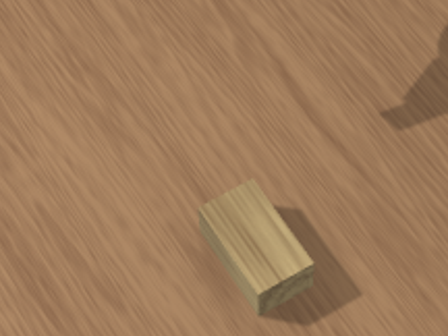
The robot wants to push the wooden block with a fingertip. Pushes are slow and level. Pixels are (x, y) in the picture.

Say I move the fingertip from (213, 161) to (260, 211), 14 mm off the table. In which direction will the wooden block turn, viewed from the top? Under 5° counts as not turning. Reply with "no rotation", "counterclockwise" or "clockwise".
clockwise
